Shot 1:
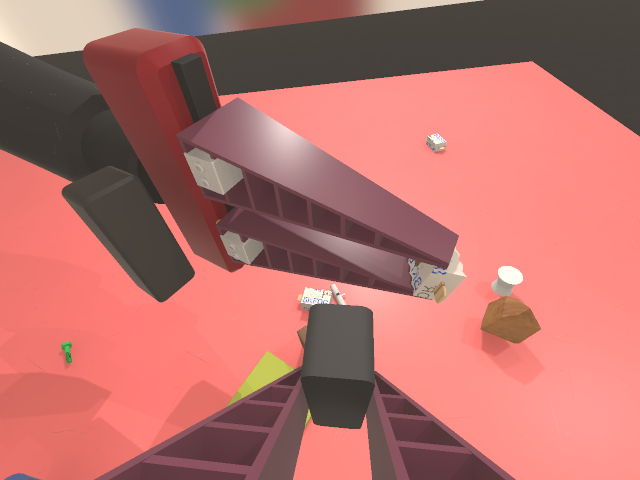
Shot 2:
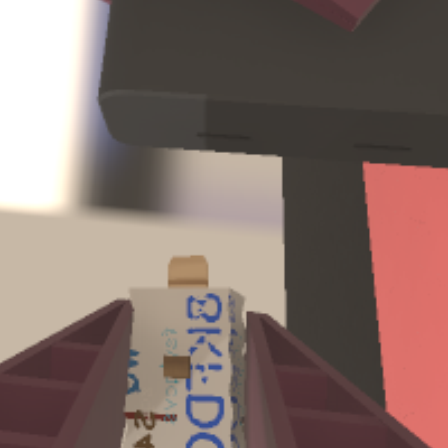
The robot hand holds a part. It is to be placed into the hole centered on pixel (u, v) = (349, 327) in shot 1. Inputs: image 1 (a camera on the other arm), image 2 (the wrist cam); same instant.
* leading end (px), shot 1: (441, 299)
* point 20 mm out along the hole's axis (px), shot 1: (350, 282)
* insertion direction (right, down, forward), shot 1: [-0.09, 0.75, -0.66]
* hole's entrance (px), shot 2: (224, 136)
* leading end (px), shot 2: (188, 256)
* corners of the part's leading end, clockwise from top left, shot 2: (172, 256), (203, 255), (204, 256), (173, 257)
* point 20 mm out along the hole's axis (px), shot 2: (218, 286)
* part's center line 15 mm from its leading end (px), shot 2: (188, 349)
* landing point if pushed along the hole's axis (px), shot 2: (192, 193)
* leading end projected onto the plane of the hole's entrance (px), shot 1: (447, 327)
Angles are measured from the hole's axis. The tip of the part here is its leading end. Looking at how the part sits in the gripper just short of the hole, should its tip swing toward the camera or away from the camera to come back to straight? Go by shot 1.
Its tip should swing 3° away from the camera.
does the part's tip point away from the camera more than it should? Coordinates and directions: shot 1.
no
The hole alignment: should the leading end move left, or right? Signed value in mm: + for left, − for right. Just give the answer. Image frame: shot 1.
34.8
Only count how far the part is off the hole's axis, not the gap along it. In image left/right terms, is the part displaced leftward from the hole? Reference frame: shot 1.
No
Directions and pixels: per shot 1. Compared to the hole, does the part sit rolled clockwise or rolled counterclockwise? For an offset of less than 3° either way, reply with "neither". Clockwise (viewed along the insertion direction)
counterclockwise
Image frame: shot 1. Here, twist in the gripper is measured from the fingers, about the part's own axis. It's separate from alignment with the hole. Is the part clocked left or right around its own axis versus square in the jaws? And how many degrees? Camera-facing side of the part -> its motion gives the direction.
14° right
